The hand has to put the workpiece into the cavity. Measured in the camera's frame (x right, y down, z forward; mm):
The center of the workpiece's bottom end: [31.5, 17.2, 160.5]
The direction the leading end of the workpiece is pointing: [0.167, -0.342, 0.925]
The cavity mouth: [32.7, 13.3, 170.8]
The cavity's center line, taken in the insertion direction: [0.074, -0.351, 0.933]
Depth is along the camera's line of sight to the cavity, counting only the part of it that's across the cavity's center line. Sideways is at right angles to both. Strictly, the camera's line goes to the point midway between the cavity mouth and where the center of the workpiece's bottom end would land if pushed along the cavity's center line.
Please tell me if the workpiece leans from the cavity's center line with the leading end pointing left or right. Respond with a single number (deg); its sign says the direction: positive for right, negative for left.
5.0
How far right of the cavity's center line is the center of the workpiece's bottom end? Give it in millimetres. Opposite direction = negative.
0
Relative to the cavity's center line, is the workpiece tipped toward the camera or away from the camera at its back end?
Toward
